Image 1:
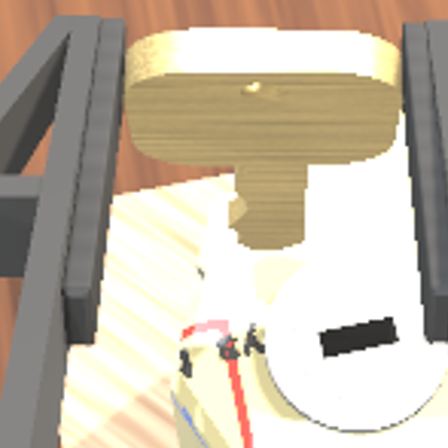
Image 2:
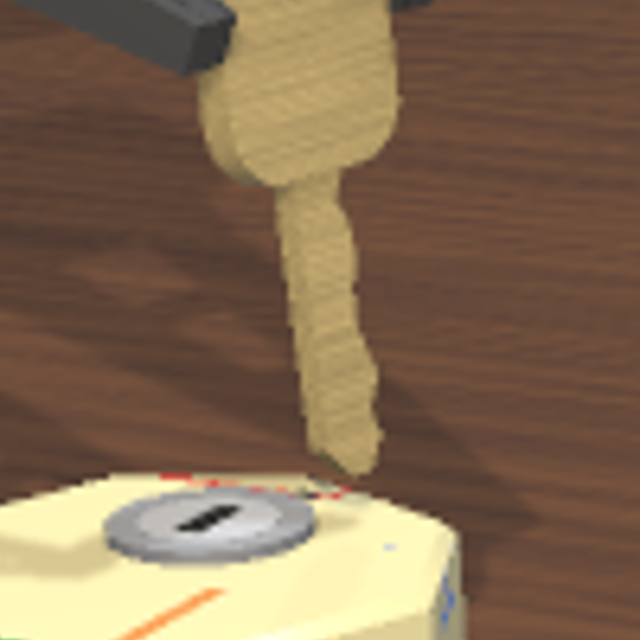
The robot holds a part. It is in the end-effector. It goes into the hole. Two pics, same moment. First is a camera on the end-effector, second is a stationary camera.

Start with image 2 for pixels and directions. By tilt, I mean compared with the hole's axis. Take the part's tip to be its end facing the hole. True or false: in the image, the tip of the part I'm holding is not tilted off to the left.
True
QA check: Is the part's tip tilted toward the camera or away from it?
The tip is tilted 4° toward the camera.
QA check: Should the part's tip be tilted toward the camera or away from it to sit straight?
The tip should be tilted 4° away from the camera.
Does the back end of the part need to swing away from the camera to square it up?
No
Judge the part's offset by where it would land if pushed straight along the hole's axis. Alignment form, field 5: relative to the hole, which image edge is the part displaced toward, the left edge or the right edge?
Right edge
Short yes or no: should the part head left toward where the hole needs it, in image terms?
Yes
